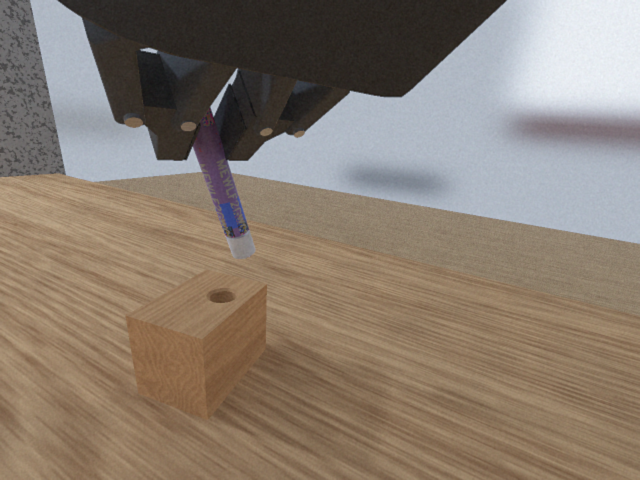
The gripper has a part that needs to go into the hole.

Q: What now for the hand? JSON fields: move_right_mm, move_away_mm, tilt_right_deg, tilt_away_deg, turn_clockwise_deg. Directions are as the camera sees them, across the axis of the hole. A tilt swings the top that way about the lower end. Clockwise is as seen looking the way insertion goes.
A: {"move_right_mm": -10.9, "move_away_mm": -6.2, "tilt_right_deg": 16, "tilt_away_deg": 8, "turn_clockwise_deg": 0}
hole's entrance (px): (222, 295)
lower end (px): (244, 253)
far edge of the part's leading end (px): (244, 249)
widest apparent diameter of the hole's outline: 27 px
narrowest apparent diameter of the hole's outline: 13 px
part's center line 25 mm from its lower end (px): (229, 208)
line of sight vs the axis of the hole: 61 degrees
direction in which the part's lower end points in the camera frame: [0.15, 0.83, 0.54]
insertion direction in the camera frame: [-0.08, 0.93, 0.36]
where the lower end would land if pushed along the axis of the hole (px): (245, 288)
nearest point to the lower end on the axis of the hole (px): (221, 259)
